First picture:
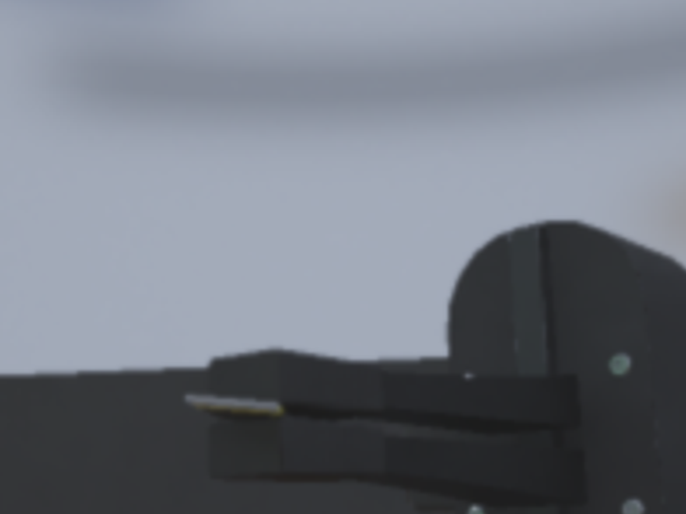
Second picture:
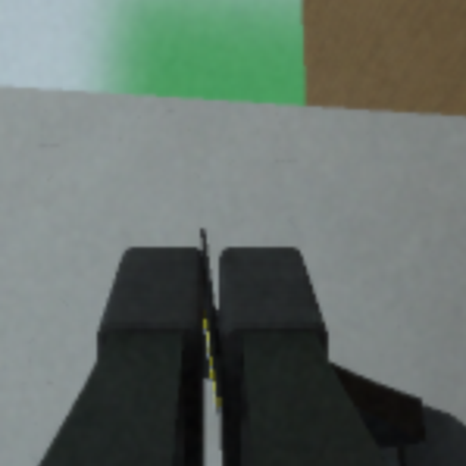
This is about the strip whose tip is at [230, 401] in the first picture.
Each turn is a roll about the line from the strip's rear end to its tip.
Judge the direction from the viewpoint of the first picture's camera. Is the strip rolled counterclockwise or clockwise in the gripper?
clockwise
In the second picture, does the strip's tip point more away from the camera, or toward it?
away
